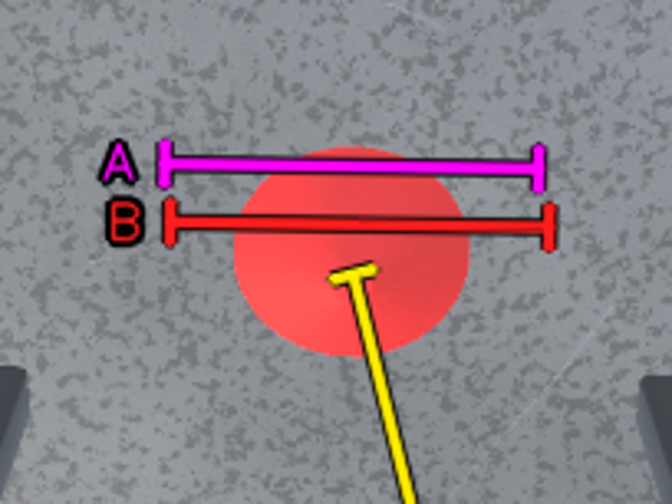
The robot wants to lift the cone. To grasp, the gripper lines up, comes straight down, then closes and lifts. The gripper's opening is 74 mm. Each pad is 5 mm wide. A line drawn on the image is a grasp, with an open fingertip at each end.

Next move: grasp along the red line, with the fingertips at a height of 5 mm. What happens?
It slips out of the fingers as they lift.
